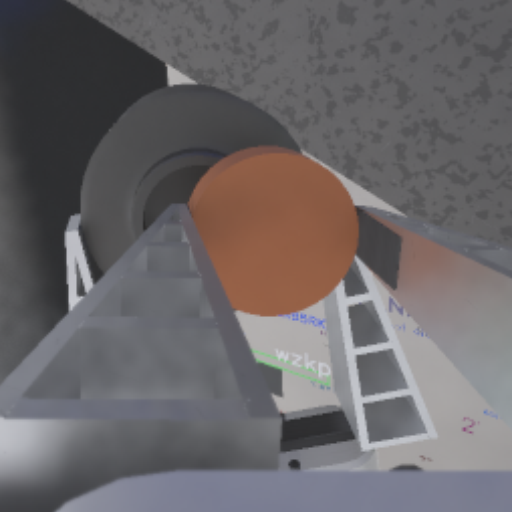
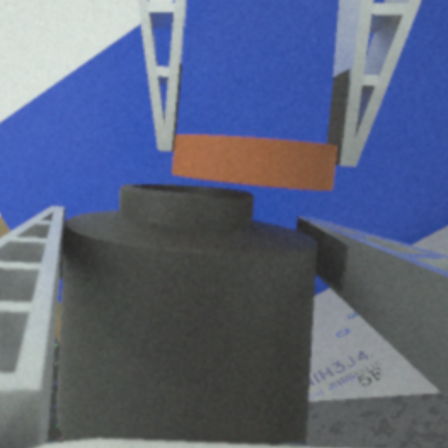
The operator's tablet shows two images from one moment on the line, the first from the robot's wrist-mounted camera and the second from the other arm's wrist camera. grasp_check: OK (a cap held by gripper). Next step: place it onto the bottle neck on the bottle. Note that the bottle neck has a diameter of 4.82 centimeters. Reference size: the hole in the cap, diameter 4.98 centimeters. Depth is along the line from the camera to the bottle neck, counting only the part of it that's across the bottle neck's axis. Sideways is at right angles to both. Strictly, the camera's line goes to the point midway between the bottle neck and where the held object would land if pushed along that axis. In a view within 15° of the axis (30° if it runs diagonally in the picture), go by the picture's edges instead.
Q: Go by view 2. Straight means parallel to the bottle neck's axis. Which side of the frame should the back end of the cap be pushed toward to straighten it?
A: Left
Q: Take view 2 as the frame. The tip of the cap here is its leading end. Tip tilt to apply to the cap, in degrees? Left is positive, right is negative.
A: -3°
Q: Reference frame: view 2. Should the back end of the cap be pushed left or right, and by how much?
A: Left, 3°
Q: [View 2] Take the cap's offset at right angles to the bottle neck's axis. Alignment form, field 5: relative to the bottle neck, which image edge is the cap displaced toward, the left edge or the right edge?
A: Right edge
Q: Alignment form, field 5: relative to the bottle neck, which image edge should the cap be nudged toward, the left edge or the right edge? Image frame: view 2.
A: Left edge
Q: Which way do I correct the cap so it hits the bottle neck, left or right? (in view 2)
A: left
